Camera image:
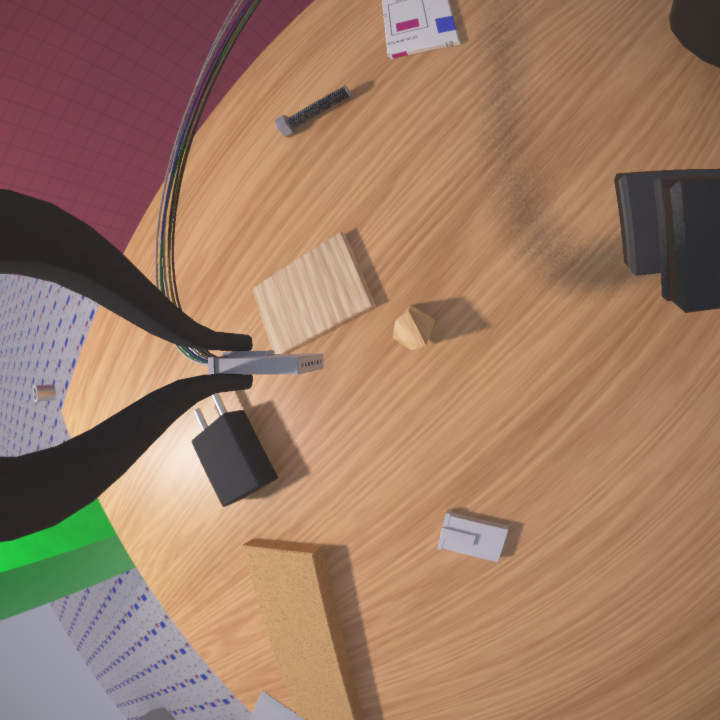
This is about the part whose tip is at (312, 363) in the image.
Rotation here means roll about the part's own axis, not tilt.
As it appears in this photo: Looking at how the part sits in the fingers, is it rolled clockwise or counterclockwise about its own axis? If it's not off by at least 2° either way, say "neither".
counterclockwise
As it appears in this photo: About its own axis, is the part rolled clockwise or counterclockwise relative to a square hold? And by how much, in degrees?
counterclockwise, 4°
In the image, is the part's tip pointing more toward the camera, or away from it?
toward
